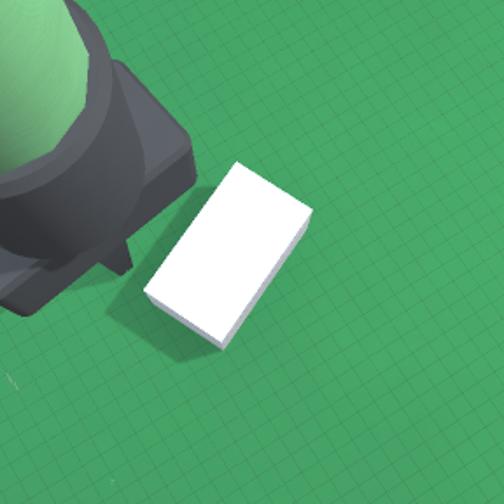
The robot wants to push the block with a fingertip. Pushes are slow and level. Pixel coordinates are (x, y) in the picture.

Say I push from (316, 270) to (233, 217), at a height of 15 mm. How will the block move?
It slides, and turns counterclockwise by about 40° (seen from above).
